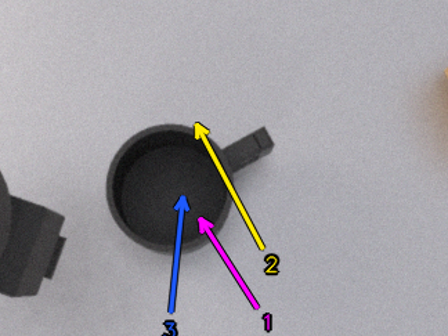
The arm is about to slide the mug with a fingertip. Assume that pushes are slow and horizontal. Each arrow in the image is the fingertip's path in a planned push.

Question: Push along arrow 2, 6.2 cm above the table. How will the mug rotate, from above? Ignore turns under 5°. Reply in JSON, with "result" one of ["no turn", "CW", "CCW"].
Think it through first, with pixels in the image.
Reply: The push goes from (262, 247) to (196, 125).
In the image, it goes mostly up.
The center of mass is at (181, 188). Projected to the push's height, it's at (180, 184).
The push's line passes right of the center of mass.
Pushing up, right of the center of mass, turns it counterclockwise.
Answer: {"result": "CCW"}
